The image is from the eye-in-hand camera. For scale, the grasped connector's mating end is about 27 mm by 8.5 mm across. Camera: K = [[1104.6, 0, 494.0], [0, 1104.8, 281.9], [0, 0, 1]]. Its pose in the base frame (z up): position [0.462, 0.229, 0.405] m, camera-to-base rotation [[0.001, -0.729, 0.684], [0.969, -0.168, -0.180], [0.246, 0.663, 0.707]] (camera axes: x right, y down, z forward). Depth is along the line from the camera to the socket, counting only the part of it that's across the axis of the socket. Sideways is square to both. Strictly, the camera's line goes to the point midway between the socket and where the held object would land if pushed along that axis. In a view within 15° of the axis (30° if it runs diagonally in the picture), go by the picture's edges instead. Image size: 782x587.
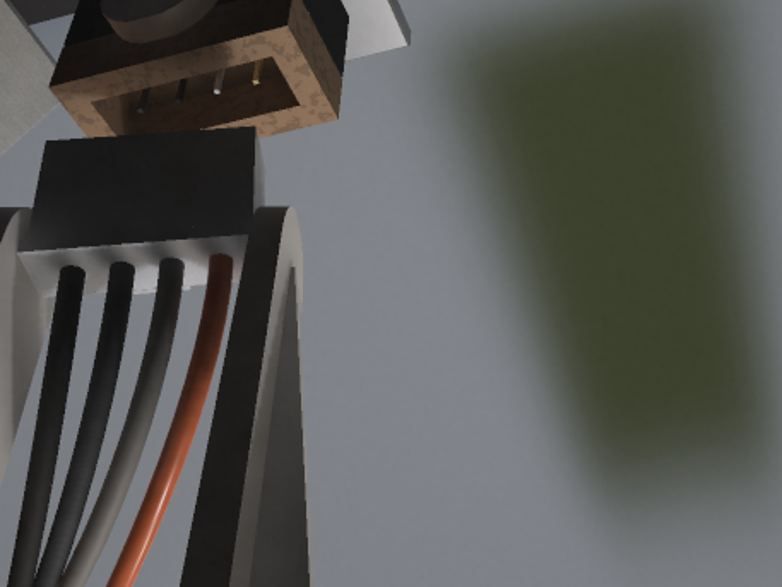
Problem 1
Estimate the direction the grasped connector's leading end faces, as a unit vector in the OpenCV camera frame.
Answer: [-0.11, -0.79, 0.61]
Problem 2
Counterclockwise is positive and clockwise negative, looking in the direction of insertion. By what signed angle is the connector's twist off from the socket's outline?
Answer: -17°
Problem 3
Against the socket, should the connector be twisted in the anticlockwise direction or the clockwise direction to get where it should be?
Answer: anticlockwise
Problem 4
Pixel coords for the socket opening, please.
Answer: (195, 103)
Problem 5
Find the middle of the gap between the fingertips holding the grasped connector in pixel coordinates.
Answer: (157, 227)
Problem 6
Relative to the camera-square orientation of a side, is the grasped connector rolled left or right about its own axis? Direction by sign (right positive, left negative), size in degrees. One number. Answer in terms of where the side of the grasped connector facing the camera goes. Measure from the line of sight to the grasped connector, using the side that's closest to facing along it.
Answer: -17
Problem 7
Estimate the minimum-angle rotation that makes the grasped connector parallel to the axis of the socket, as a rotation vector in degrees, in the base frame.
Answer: [0, -3, 5]
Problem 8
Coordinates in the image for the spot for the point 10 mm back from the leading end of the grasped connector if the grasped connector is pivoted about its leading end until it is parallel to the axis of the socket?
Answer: (145, 209)
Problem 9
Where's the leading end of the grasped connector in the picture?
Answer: (159, 154)
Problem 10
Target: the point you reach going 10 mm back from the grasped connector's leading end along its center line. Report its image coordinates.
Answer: (153, 210)
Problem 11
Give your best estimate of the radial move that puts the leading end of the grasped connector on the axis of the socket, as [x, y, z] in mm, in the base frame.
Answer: [0.1, 3.0, 1.1]
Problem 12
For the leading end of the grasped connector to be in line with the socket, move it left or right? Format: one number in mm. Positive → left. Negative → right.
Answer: -3
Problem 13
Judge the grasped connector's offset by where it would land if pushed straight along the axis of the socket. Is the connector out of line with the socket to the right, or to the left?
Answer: left
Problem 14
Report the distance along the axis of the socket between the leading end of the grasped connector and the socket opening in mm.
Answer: 10 mm
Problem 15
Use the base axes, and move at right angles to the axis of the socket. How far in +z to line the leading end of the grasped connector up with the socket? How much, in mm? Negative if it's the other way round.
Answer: 1
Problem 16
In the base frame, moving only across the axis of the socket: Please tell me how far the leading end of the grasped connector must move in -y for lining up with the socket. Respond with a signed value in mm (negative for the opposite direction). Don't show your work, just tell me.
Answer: -3
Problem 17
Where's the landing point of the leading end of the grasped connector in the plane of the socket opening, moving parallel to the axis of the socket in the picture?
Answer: (172, 102)
